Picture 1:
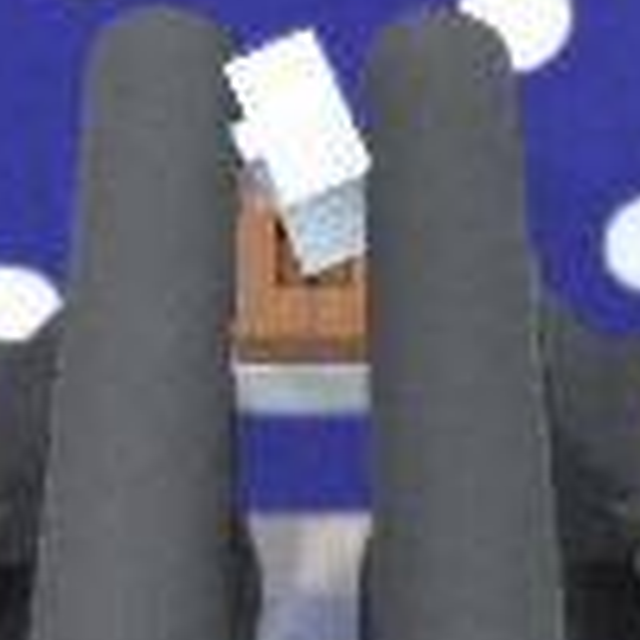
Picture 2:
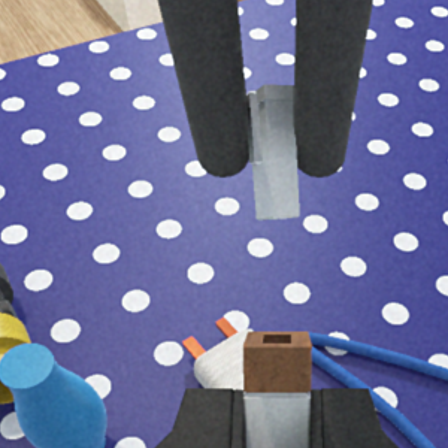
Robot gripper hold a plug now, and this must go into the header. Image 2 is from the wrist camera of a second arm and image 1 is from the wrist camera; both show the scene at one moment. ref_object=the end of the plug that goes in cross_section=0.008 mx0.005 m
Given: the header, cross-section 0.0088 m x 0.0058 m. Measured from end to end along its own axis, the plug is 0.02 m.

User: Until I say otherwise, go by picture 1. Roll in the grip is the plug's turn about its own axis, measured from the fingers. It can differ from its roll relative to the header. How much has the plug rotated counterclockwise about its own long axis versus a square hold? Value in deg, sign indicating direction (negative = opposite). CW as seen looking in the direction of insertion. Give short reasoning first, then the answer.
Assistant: Across its tip, its midline runs from (283, 224) to (351, 194)
Square in the fingers, that would run from (280, 210) to (354, 209)
So it's rolled about 23° counterclockwise
Final answer: 23
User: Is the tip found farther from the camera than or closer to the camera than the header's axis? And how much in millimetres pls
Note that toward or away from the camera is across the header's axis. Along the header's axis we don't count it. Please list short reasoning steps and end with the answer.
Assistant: Picture 1: tip at (317, 209), header at (313, 233)
Picture 2: tip at (277, 218), header at (277, 338)
Let g be the gap along the axis, d the offset away from picture 1's camera, and s the offset to the right in picture 1
s ≈ 0.3 mm
In picture 1 it looks 1.6 mm out along the axis: 0.28 g + 0.96 d = 1.6
In picture 2 it looks 21.1 mm out along the axis: 0.98 g + 0.2 d - 0.01 s = 21.1
Solving: g = 22.5 mm, d = -4.9 mm
Final answer: closer, 4.9 mm
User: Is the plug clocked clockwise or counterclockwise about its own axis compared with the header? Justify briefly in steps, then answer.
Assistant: Across its tip, its midline runs from (283, 224) to (351, 194)
Matched to the header, that would run from (280, 210) to (354, 209)
So it's rolled about 23° counterclockwise
Final answer: counterclockwise
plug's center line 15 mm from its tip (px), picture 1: (303, 140)
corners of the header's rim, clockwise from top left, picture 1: (275, 178), (351, 178), (351, 289), (274, 289)
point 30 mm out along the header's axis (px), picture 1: (315, 103)
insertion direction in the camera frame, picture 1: [-0.06, 0.33, 0.94]
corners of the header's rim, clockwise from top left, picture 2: (263, 334), (291, 334), (292, 343), (262, 343)
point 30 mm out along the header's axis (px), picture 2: (276, 176)
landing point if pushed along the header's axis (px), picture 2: (278, 343)
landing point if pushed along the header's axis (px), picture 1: (315, 296)
